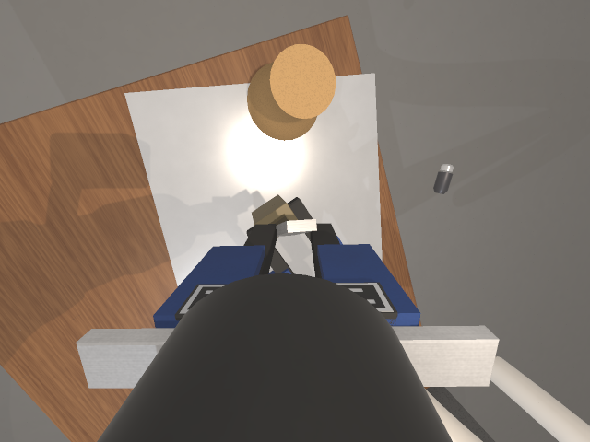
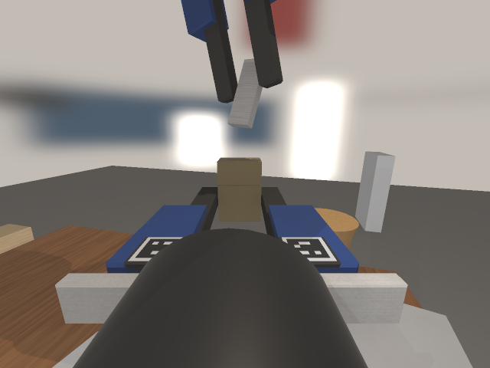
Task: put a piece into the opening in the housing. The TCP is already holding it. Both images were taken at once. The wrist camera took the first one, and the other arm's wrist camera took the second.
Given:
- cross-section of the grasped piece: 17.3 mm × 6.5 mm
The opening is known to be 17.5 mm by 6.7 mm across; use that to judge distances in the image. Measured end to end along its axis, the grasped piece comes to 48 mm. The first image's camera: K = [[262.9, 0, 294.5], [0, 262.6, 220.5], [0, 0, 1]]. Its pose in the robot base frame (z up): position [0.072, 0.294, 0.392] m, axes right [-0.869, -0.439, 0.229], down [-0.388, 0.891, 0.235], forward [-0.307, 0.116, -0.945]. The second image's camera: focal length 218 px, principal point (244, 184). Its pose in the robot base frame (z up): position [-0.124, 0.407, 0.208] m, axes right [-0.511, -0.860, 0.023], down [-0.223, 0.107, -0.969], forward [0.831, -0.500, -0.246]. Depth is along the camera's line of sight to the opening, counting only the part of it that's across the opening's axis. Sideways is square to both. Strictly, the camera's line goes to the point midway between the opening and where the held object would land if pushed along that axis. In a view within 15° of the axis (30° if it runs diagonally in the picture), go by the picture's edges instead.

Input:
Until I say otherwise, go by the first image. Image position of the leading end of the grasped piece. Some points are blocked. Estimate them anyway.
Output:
(282, 231)
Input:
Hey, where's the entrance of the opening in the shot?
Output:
(277, 223)
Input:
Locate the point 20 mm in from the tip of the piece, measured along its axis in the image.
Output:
(289, 229)
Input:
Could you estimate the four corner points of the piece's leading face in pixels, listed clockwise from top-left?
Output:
(270, 228), (293, 226), (293, 235), (270, 237)
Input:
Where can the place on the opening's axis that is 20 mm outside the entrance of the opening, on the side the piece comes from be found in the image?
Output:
(281, 230)
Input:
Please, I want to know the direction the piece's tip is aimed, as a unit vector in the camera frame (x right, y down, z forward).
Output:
[-0.28, 0.11, 0.95]
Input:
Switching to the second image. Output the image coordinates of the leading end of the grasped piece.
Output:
(239, 125)
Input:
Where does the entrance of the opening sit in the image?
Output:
(239, 159)
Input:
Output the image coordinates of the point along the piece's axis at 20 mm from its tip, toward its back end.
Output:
(246, 99)
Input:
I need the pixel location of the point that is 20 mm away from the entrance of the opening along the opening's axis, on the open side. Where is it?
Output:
(239, 131)
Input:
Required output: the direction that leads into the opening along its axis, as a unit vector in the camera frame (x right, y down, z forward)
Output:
[0.00, 0.97, 0.24]
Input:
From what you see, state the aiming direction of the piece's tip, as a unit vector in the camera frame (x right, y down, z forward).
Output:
[-0.26, 0.97, -0.01]
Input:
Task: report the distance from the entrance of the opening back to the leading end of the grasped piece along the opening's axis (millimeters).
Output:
24.0
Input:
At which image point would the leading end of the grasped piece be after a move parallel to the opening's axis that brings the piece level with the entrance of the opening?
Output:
(239, 159)
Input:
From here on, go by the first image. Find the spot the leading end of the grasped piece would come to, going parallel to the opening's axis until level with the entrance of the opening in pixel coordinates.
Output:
(277, 223)
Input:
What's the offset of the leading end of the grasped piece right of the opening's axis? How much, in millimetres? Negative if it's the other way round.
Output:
0.0
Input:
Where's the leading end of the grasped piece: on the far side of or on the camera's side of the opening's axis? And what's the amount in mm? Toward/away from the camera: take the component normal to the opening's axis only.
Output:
0.1 mm to the camera's side
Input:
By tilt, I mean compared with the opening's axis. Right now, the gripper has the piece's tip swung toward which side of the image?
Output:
Left
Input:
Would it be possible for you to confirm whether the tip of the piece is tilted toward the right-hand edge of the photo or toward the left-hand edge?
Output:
It is tilted toward the left-hand edge.
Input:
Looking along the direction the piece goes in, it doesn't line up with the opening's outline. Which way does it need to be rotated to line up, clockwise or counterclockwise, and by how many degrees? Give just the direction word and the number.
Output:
counterclockwise 32.3
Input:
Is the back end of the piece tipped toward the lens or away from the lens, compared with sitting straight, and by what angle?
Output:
Toward the lens, 15.9°
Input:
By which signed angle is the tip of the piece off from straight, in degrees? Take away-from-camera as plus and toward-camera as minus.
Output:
+15.9°
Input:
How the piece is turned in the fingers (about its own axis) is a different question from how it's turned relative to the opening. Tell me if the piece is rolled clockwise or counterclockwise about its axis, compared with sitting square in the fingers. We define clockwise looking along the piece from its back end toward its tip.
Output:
Counterclockwise
